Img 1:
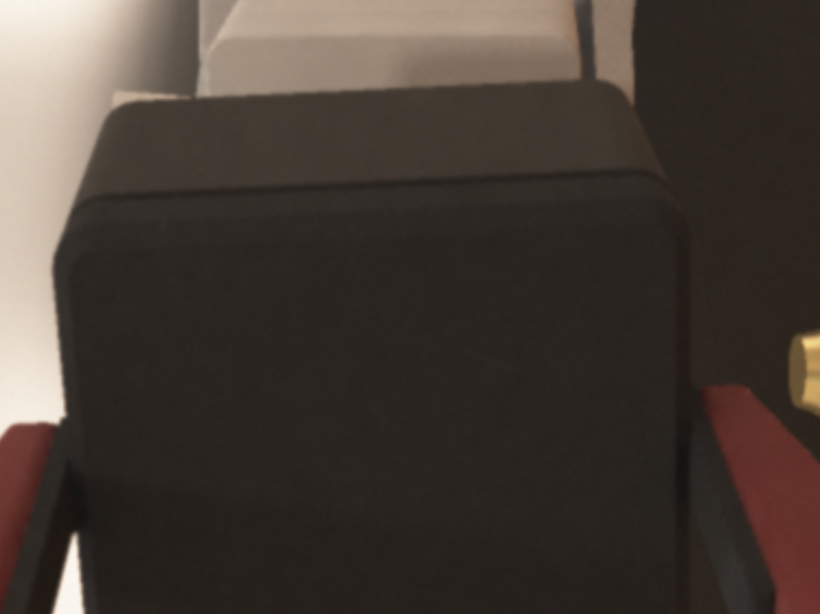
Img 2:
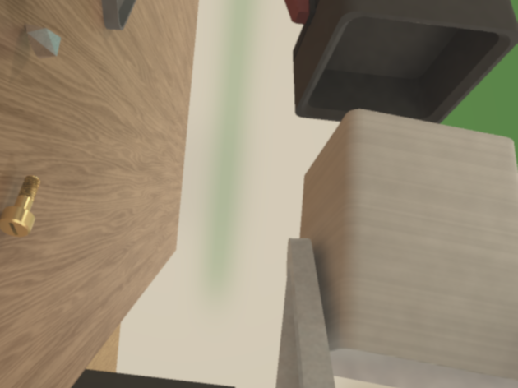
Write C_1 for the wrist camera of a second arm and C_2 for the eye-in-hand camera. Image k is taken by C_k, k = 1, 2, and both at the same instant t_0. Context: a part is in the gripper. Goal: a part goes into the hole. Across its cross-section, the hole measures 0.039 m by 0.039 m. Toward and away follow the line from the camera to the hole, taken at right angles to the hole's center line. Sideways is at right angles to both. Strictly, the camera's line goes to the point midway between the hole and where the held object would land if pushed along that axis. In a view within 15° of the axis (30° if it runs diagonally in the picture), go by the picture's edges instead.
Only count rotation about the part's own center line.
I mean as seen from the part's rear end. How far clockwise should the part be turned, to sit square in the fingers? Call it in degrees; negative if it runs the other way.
-10
